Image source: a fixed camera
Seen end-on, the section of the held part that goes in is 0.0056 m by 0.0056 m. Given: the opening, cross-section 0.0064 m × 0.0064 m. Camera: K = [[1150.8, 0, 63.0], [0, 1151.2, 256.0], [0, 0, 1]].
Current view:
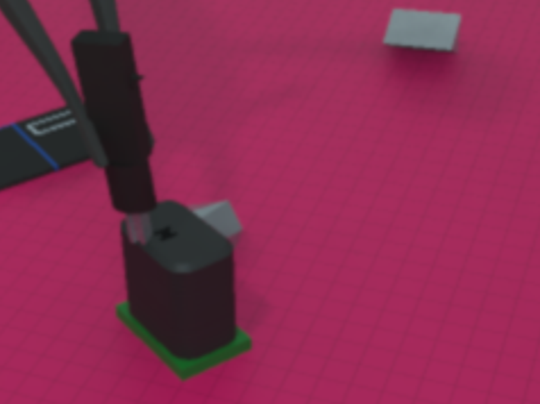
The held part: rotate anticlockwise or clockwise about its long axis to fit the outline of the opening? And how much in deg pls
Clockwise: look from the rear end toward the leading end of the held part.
Unclear from this view: probably between 70 degrees clockwise and 14 degrees clockwise. A closer look or another angle would help.
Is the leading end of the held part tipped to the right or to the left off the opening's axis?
right
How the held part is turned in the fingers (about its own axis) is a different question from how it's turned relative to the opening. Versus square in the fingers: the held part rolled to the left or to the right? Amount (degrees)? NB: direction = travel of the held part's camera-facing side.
Hard to tell from this view: somewhere between 20 degrees right and 76 degrees right. I'd look again from closer, or from another side.
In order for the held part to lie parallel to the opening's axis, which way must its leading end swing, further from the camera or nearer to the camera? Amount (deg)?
3 degrees nearer
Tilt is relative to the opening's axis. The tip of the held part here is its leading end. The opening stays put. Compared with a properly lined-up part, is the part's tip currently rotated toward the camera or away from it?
The tip is rotated 3° away from the camera.
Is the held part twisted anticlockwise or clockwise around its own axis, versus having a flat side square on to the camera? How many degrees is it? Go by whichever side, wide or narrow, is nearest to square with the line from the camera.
Hard to tell from this view: somewhere between 79 degrees clockwise and 23 degrees clockwise. I'd look again from closer, or from another side.
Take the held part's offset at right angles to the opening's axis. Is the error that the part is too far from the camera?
No
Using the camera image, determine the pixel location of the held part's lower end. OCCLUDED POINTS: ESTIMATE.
[141, 238]
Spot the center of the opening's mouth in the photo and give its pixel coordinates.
[165, 233]
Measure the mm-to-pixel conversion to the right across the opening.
3.0
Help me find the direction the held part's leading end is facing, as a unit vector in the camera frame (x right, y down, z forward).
[0.20, 0.77, 0.61]
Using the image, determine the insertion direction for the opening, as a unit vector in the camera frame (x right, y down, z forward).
[0.11, 0.81, 0.57]
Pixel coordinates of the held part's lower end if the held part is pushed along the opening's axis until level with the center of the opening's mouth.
[141, 239]
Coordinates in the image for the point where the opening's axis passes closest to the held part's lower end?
[165, 232]
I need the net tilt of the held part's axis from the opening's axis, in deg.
6
